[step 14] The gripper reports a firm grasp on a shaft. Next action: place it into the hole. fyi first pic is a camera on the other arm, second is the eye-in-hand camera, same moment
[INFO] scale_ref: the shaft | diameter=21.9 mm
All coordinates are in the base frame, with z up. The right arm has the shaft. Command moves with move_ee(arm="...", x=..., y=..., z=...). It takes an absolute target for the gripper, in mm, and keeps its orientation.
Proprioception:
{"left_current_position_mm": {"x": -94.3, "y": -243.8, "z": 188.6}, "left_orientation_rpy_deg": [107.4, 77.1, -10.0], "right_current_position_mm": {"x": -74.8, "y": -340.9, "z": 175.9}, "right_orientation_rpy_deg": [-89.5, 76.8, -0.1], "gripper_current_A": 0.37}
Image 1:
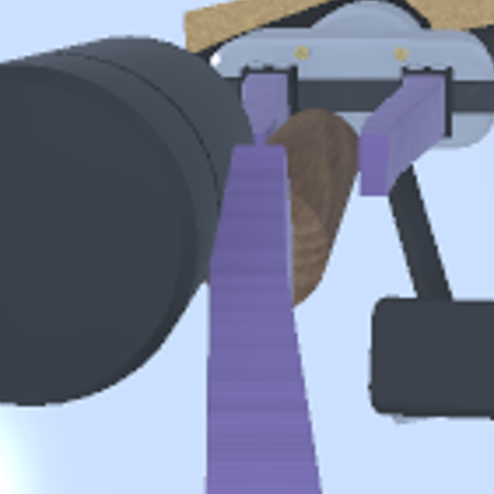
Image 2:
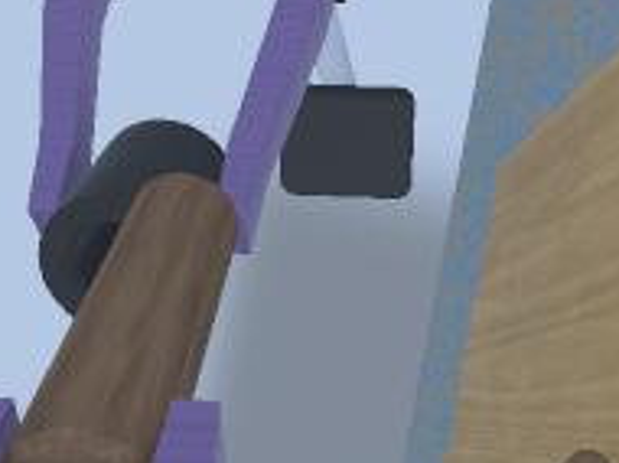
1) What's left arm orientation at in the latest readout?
[107.4, 77.1, -10.0]

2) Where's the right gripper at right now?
{"x": -74.8, "y": -340.9, "z": 175.9}

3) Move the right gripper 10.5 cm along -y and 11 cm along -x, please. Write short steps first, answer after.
Now at {"x": -74.8, "y": -340.9, "z": 175.9}
Move by {"x": -110.0, "y": -105.0, "z": 0.0}
x: -74.8 - 110.0 = -184.8
y: -340.9 - 105.0 = -445.9
z: 175.9 + 0.0 = 175.9
Answer: move_ee(arm="right", x=-184.8, y=-445.9, z=175.9)
